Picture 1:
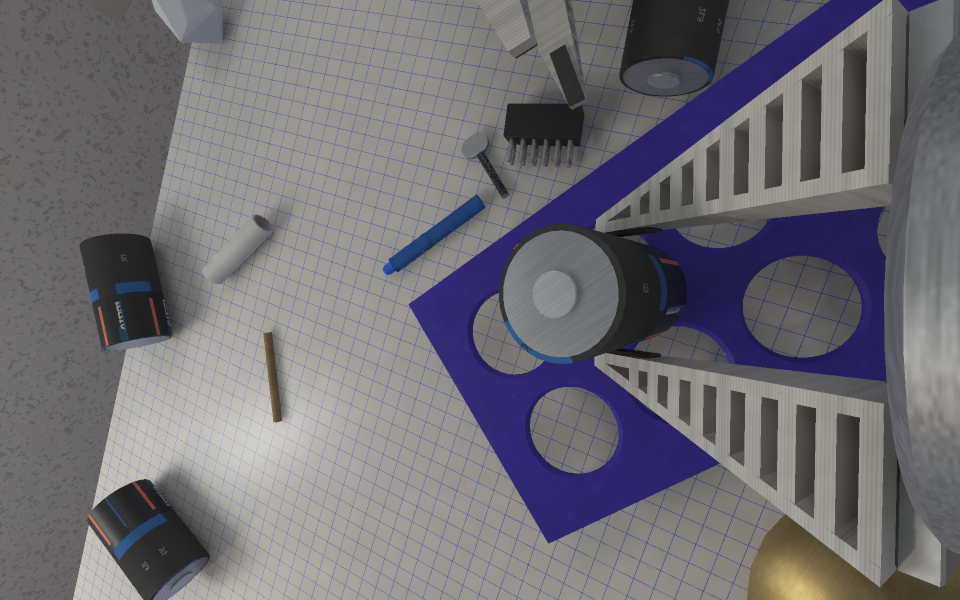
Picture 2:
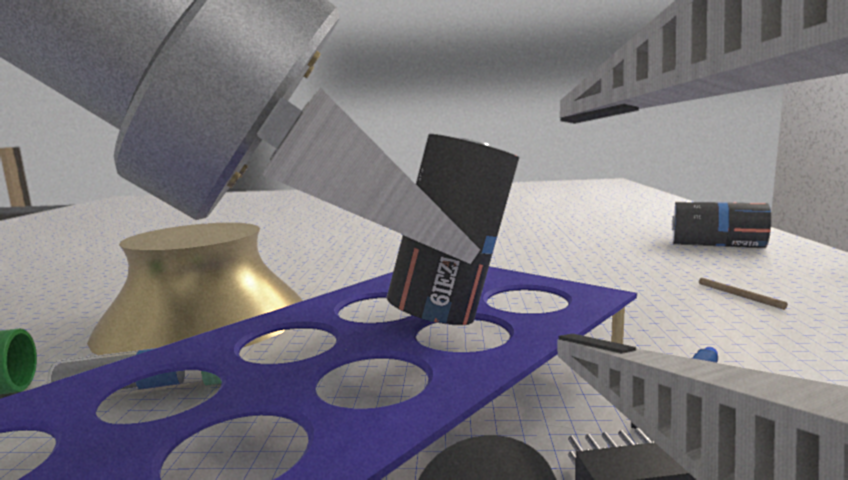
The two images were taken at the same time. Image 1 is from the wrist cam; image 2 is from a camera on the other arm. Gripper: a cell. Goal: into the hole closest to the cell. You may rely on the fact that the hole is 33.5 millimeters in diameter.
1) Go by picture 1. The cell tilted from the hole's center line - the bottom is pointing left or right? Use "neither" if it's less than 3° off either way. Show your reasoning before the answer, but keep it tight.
Bottom at [635, 291]
50 mm back along its center line: [575, 293]
If it were straight, that would be at [638, 291]
The difference has a component of 63.7 px left
At about 4.2 px/mm, that's 63.7 / 4.2 = 15.2 mm
Its rear end leans asin(15.2 / 50) = 18° that way, so its bottom points right
Answer: right

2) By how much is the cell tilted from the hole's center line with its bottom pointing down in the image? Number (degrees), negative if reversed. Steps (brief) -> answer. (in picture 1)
Bottom at [635, 291]
50 mm back along its center line: [575, 293]
If it were straight, that would be at [638, 291]
The difference has a component of 2.0 px down in the image
At about 4.05 px/mm, that's 2.0 / 4.05 = 0.5 mm
Its rear end leans asin(0.5 / 50) = 1° that way, so its bottom points up in the image
Answer: -1

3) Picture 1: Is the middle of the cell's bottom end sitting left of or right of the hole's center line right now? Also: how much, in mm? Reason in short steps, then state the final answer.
Bottom at [635, 291], hole at [607, 270]
Gap along the axis ≈ 6.6 mm
Pushed straight in, it lands at [635, 292]
Its miss has a component of 27.9 px right
Scale that way ≈ 2.89 px/mm
Offset = 27.9 / 2.89 = 9.7 mm
Answer: right, 9.7 mm

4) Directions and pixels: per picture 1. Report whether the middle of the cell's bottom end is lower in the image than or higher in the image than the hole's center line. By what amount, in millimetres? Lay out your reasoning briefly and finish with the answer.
Bottom at [635, 291], hole at [607, 270]
Gap along the axis ≈ 6.6 mm
Pushed straight in, it lands at [635, 292]
Its miss has a component of 21.5 px down in the image
Scale that way ≈ 2.75 px/mm
Offset = 21.5 / 2.75 = 7.8 mm
Answer: lower, 7.8 mm
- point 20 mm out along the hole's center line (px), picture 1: [605, 267]
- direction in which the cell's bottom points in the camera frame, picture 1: [0.59, -0.02, 0.81]
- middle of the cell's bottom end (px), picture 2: [430, 309]
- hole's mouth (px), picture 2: [462, 330]
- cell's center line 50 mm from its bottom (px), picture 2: [465, 175]
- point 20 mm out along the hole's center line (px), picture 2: [461, 276]
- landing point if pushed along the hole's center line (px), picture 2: [430, 326]

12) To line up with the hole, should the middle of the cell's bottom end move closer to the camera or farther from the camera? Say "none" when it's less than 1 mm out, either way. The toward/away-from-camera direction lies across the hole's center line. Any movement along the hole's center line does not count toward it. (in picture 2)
closer

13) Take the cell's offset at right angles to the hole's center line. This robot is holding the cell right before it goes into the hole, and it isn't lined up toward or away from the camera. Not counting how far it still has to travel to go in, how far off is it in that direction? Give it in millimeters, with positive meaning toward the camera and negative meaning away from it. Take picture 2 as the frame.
-4.8 mm
